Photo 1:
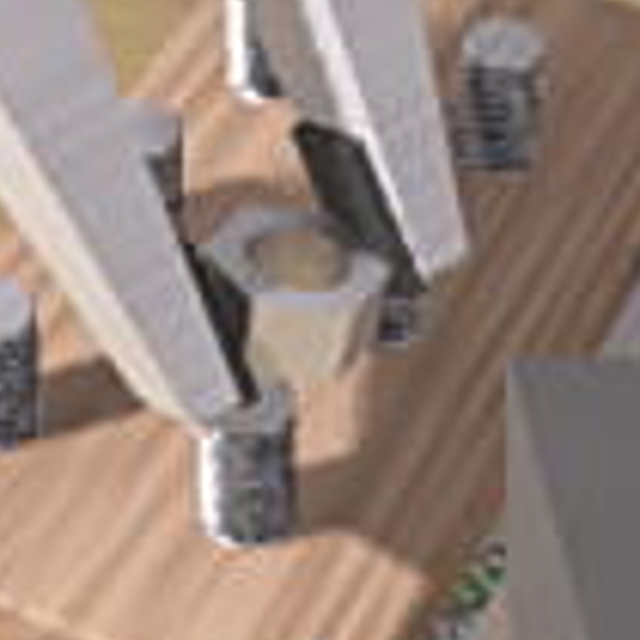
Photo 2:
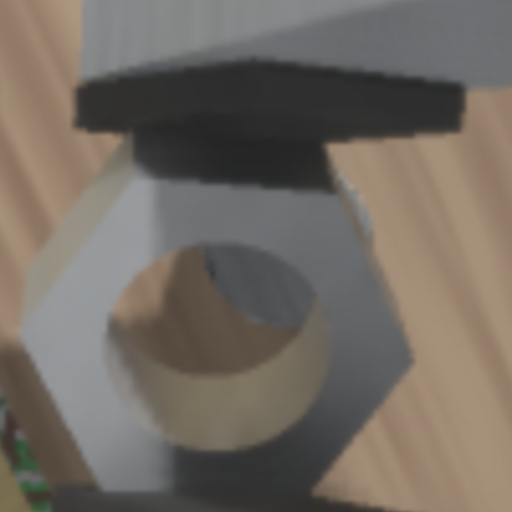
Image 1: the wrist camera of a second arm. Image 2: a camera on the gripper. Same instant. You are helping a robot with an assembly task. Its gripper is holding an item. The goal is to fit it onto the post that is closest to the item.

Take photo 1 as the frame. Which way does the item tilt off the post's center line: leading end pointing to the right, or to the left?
left

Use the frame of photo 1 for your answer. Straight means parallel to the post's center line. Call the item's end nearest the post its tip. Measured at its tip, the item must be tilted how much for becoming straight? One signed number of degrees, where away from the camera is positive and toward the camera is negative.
+7.9°

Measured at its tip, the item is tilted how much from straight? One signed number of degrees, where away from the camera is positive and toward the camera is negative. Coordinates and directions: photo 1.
-7.9°

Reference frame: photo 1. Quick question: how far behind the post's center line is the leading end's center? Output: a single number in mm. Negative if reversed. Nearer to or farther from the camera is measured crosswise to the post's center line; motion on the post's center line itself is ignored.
-3.8

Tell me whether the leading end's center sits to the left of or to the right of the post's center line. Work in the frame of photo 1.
right
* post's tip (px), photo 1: (249, 401)
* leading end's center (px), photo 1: (280, 330)
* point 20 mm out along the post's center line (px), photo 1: (251, 254)
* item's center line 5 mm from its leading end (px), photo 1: (290, 288)
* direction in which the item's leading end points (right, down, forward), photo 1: [-0.20, 0.84, 0.50]
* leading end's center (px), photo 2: (212, 281)
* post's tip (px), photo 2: (289, 245)
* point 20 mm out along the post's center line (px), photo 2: (319, 304)
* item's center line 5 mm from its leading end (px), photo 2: (216, 319)
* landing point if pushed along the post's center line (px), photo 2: (204, 242)
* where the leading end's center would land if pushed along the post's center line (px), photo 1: (278, 430)

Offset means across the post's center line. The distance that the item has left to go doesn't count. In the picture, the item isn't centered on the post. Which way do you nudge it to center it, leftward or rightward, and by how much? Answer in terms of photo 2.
Rightward, 4.8 mm

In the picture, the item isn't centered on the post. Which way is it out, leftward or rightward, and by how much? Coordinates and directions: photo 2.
Leftward, 4.8 mm
